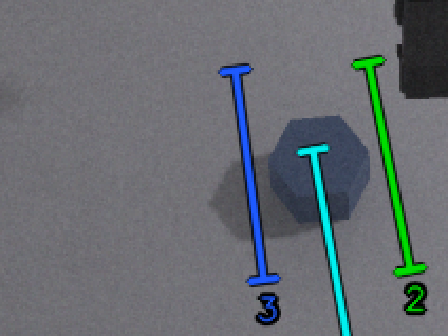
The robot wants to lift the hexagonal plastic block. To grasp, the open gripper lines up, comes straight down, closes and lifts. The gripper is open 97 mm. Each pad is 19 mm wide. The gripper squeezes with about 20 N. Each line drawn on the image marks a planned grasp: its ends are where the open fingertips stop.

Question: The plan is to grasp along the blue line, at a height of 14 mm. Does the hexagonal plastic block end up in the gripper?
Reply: No
